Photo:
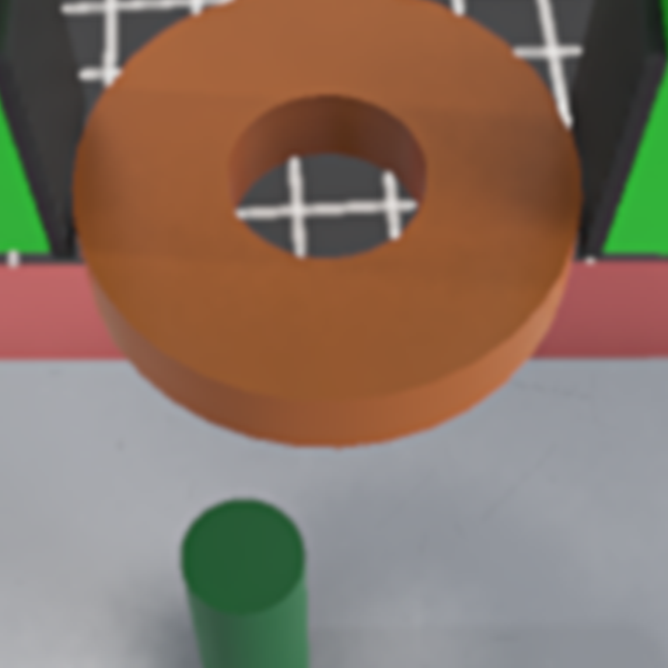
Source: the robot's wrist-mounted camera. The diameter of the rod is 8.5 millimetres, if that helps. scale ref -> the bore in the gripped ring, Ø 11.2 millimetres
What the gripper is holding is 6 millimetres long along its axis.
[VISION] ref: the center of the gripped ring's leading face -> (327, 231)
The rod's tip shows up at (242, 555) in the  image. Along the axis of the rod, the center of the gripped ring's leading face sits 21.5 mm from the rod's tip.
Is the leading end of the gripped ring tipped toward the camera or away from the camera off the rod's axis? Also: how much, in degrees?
0 deg
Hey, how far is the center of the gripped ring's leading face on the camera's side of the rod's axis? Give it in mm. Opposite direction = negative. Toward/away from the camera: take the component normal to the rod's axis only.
-11.3
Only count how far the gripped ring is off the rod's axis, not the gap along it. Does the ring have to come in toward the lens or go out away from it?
in
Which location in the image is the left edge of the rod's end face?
(179, 558)
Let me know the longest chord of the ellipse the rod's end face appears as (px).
126 px
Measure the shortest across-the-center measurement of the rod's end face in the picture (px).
116 px
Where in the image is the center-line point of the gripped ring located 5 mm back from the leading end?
(327, 182)
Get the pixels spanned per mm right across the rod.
15.0
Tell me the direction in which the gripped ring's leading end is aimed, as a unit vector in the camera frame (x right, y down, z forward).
[-0.01, 0.51, 0.86]
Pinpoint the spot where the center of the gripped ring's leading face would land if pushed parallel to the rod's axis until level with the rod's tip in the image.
(327, 401)
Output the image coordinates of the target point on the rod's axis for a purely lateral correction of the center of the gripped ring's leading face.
(224, 408)
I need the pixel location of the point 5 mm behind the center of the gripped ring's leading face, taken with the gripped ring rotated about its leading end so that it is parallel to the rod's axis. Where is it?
(327, 182)
